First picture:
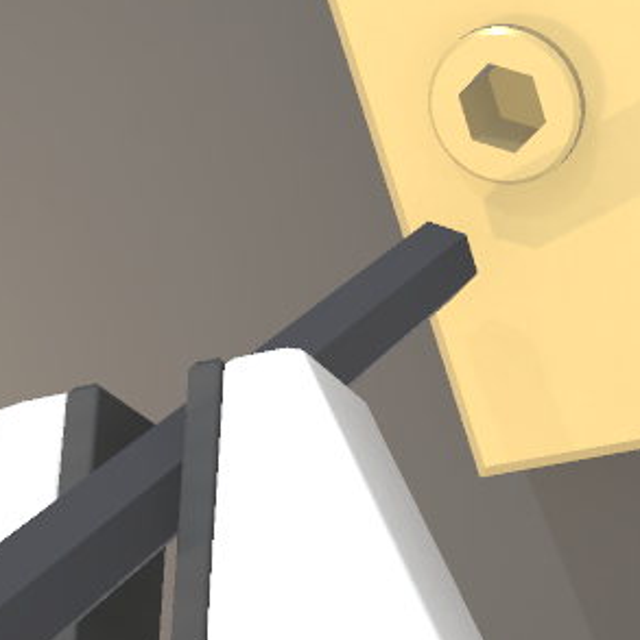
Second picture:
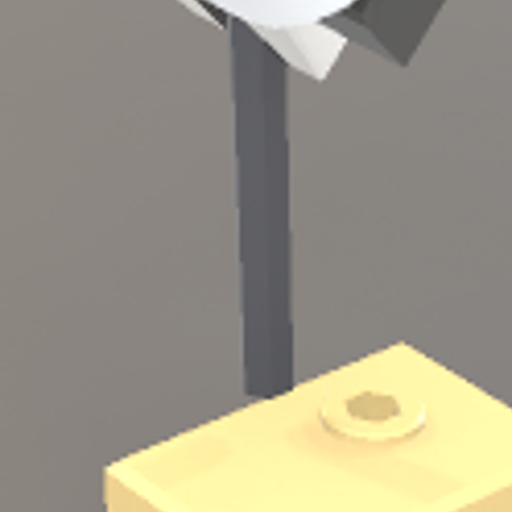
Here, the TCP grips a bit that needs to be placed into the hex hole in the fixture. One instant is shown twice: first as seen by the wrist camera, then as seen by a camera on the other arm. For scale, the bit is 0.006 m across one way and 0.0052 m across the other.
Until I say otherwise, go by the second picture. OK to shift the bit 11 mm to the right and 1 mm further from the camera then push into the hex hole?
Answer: No. Tilt the bit's rear end 2 degrees nearer to the camera, pivoting on its leading end. Then make that move, and guide it straight in.
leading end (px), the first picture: (441, 258)
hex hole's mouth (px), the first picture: (501, 108)
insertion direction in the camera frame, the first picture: [0.27, -0.37, 0.89]
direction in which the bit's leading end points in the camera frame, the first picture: [0.32, -0.38, 0.87]
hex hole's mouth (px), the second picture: (373, 407)
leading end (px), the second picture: (267, 388)
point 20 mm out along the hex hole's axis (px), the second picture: (380, 226)
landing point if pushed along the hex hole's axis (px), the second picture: (267, 407)
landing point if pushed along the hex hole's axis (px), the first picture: (451, 250)
